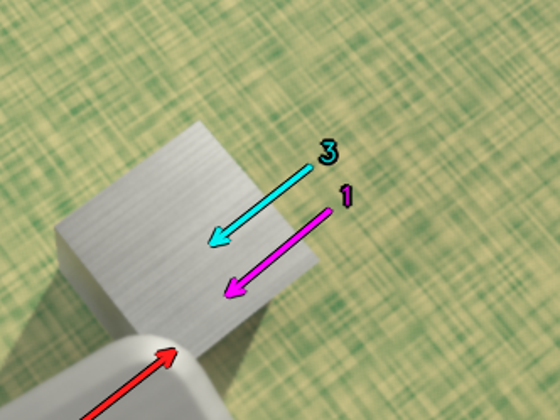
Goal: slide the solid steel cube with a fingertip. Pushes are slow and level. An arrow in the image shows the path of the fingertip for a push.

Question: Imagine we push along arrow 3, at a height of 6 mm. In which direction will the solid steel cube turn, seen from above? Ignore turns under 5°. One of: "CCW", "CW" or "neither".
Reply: neither

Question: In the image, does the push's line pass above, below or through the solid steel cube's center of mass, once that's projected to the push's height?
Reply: Through it

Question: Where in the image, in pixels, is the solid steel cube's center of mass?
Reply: (174, 265)

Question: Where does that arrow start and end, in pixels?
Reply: From (309, 167) to (212, 243)
